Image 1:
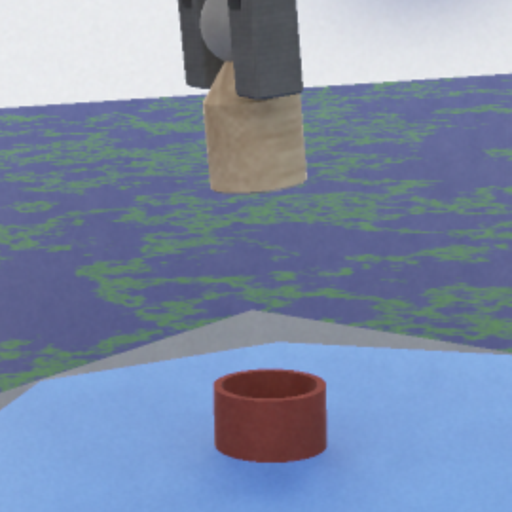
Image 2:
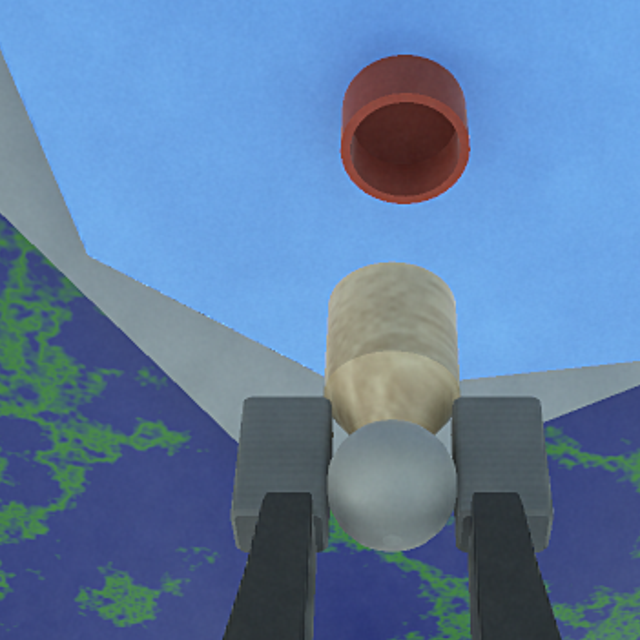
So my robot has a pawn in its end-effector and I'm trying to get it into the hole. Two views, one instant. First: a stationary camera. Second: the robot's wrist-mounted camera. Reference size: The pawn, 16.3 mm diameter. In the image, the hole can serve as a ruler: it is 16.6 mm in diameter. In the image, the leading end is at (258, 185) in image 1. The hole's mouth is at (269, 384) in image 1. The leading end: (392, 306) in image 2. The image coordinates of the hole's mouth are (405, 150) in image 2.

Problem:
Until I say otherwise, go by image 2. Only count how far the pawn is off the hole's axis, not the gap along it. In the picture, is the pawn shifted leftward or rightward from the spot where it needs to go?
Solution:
It's shifted leftward.
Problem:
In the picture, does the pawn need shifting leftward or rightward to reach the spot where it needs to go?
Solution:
It needs shifting rightward.
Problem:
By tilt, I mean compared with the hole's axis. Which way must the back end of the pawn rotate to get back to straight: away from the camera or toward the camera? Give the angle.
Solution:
Toward the camera, 4°
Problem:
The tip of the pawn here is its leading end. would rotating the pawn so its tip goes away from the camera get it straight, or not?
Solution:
yes
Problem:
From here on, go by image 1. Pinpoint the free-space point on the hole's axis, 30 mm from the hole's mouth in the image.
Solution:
(265, 217)
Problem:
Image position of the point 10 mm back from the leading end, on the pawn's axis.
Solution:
(253, 128)
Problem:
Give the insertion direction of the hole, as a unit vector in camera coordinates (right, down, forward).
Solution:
[0.08, 0.97, 0.23]
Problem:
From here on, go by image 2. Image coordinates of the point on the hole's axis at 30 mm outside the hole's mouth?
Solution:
(409, 278)
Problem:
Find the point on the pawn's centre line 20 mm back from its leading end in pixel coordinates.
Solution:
(392, 427)
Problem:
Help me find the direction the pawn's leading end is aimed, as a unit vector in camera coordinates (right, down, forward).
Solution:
[0.00, -0.75, 0.66]
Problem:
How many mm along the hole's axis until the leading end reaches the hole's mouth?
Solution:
35.4 mm
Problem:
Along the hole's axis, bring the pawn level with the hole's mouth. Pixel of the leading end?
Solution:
(389, 152)
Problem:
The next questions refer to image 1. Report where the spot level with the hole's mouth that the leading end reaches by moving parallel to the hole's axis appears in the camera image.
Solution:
(262, 381)
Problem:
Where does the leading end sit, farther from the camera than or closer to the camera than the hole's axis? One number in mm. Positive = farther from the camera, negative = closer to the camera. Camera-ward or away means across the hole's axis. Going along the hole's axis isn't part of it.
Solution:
2.0
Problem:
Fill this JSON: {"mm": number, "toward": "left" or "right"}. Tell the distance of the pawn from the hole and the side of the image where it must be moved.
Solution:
{"mm": 1.1, "toward": "right"}
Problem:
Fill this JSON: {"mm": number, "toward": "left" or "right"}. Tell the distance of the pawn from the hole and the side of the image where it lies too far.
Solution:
{"mm": 1.1, "toward": "left"}
